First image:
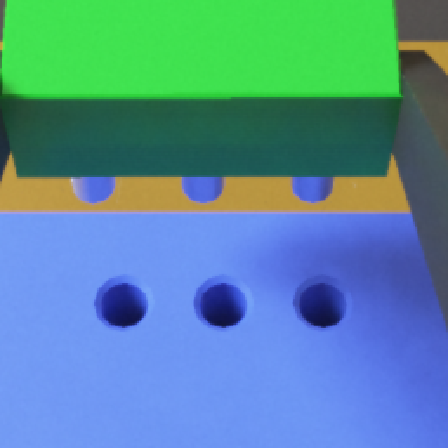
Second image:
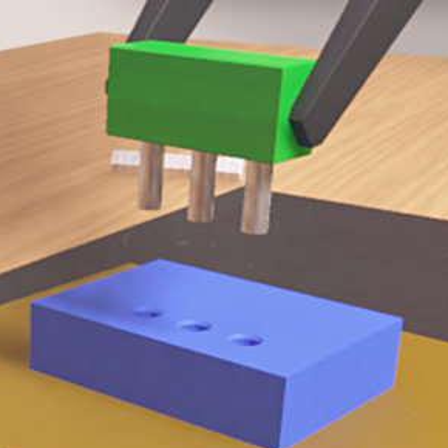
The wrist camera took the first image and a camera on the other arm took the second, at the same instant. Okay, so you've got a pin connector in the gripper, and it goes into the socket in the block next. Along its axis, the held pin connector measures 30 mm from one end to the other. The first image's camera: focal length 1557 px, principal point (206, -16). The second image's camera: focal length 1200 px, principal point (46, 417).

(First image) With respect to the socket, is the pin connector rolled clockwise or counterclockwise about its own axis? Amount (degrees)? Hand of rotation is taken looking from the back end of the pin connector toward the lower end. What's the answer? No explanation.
0 deg
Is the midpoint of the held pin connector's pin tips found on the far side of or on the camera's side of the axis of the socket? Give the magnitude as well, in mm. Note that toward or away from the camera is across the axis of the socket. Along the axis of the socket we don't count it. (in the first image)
Far side, 4.3 mm
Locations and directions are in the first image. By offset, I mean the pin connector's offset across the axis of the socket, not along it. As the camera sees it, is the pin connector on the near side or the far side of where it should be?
the far side
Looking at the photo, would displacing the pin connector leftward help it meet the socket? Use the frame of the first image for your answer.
No
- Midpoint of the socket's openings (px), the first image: (223, 302)
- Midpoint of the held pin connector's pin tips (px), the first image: (203, 183)
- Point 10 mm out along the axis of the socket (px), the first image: (224, 268)
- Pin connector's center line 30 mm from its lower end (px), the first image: (200, 38)
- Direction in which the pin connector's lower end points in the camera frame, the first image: [0.01, 0.56, 0.83]
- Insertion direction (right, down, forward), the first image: [0.00, 0.56, 0.83]
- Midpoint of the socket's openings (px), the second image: (194, 325)
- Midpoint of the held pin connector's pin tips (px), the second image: (199, 219)
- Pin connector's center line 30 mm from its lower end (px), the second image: (212, 54)
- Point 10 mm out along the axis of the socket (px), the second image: (197, 277)
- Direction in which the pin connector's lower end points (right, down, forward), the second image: [-0.02, 0.92, 0.40]
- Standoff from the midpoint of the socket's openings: 22.9 mm
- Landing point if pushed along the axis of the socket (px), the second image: (191, 333)
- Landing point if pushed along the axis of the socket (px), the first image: (203, 269)
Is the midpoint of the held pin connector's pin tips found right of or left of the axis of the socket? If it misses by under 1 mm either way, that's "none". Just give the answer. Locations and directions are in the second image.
none
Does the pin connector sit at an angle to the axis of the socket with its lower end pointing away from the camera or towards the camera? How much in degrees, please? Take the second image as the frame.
0 deg
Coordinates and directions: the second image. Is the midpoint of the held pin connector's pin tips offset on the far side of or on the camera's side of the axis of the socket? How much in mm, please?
Camera's side, 5.0 mm
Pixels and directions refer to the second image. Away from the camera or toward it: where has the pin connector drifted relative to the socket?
Toward it
